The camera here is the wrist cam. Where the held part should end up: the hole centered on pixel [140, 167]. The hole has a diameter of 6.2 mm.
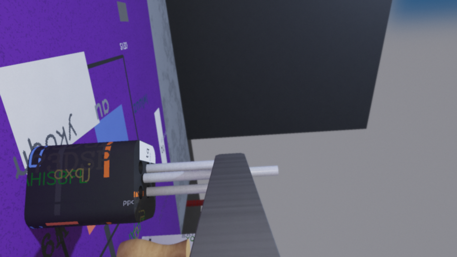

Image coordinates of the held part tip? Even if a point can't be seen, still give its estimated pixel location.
x=144, y=178

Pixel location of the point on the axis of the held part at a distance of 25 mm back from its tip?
x=197, y=175

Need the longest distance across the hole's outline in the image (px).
13

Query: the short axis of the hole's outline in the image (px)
4

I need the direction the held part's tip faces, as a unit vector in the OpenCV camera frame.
[-1.00, 0.07, 0.06]

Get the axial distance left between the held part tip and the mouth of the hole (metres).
0.0011

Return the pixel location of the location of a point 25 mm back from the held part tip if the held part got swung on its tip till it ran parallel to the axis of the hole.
x=197, y=175

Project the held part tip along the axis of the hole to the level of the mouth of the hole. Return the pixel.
x=142, y=178
